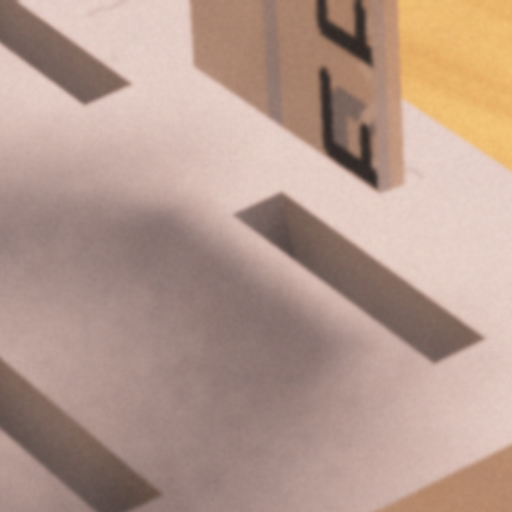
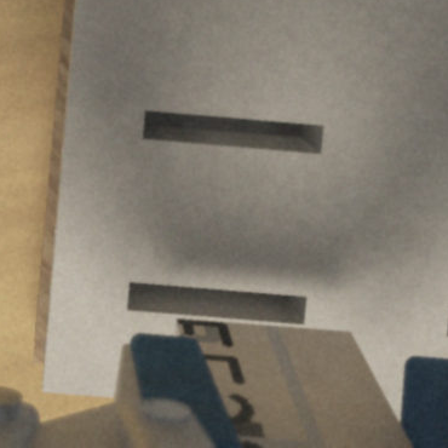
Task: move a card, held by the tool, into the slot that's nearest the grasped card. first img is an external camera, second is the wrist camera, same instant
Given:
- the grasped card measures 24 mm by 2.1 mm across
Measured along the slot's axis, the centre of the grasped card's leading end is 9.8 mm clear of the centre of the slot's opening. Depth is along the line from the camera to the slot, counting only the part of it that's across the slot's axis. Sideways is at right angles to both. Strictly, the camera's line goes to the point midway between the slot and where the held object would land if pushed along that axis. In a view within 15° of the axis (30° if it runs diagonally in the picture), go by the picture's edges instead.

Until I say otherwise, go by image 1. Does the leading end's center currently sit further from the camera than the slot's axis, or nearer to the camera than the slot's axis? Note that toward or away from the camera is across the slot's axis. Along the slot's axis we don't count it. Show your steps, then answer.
Image 1: leading end at [296, 126], slot at [355, 274]
Image 2: leading end at [262, 331], slot at [217, 303]
Let g be the gap along the axis, d the offset away from image 1's camera, and s the offset to the right in image 1
s ≈ -2.2 mm
In image 1 it looks 10.6 mm out along the axis: 0.85 g + 0.53 d = 10.6
In image 2 it looks 4.3 mm across the axis (right is positive): 0.57 d - 0.82 s = 4.3
Solving: g = 9.7 mm, d = 4.4 mm
Final answer: Further
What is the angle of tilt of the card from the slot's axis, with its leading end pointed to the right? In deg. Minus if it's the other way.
-6
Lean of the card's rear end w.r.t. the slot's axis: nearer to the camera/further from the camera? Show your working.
If it were straight, the card would be seen about 60° from end-on
It's seen about 64° from end-on
Its rear end leans 64 - 60 = 4° further from the camera, so its leading end points nearer to the camera
Final answer: Further
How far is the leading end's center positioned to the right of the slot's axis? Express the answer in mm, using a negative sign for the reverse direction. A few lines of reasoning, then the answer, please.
Leading end at [296, 126], slot at [355, 274]
Gap along the axis ≈ 9.8 mm
Pushed straight in, it lands at [318, 247]
Its miss has a component of 32.3 px to the left
Scale that way ≈ 14.55 px/mm
Offset = 32.3 / 14.55 = 2.2 mm
Final answer: -2.2
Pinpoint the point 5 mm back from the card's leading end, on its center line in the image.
[293, 59]
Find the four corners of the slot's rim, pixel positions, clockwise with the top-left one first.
[231, 214], [281, 191], [486, 338], [434, 364]
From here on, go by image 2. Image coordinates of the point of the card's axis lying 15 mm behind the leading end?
[285, 392]
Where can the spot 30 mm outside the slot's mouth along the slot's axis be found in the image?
[254, 392]
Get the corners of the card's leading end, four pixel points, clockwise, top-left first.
[176, 317], [350, 330], [348, 345], [174, 331]
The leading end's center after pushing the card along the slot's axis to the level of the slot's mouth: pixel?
[249, 306]
